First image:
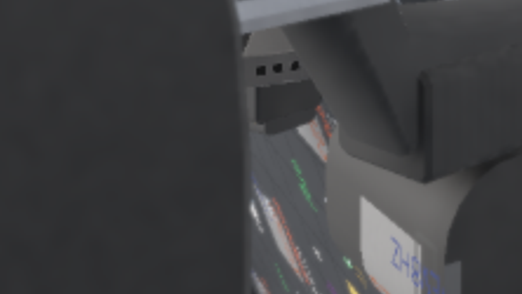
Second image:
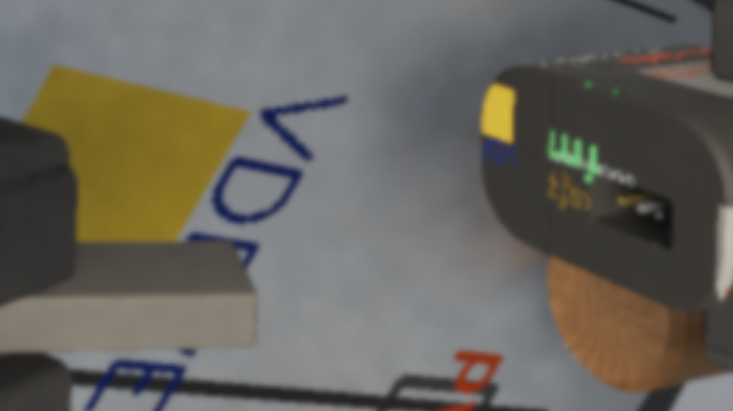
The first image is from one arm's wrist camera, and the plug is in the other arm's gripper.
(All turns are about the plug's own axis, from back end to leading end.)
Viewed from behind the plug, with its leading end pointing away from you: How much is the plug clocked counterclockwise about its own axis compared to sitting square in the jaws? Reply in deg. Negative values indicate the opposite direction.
-5.3
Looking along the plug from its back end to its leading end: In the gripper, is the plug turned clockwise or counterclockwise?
clockwise
